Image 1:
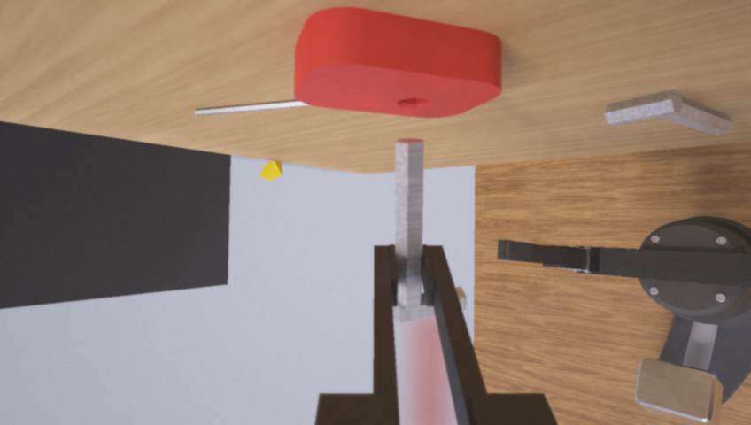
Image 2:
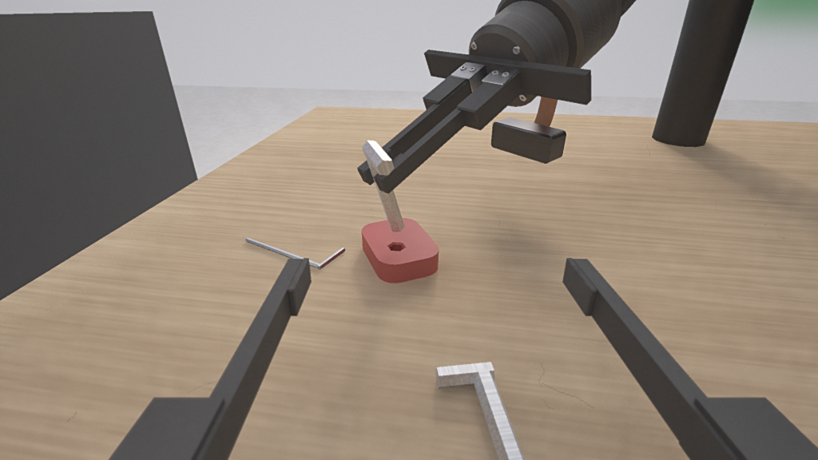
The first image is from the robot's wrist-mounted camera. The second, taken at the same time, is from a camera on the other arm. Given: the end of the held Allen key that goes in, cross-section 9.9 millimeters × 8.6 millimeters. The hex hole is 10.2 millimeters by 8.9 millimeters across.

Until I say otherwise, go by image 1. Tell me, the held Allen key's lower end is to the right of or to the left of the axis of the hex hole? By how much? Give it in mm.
Left, 1.5 mm
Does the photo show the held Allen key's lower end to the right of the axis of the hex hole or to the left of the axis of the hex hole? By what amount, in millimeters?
Left, 1.5 mm
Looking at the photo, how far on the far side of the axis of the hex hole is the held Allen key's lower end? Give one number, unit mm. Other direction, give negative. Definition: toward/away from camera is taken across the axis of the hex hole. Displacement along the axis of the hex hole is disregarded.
-2.8
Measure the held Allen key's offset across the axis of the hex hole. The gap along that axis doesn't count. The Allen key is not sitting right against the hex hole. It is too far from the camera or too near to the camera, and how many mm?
Too near to the camera, by 2.8 mm.
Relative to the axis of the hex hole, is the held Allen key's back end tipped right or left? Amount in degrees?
0 deg
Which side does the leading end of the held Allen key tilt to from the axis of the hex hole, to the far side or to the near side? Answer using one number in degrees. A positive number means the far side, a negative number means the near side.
-18
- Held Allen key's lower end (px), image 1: (409, 139)
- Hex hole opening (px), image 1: (414, 103)
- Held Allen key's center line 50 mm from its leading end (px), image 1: (408, 284)
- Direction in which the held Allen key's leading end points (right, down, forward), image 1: [-0.02, -0.96, -0.29]
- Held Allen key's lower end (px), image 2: (397, 228)
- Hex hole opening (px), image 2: (396, 246)
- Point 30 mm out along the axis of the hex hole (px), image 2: (395, 205)
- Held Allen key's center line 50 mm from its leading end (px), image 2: (377, 165)
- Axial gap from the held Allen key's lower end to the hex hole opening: 12.4 mm
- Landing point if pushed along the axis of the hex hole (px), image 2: (398, 244)
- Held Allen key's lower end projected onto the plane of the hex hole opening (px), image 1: (410, 101)
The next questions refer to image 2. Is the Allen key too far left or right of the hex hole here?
right
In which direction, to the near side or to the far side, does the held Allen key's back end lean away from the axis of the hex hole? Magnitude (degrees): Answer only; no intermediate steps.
Near side, 13 deg
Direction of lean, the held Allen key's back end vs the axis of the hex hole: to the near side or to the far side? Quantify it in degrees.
Near side, 13 deg
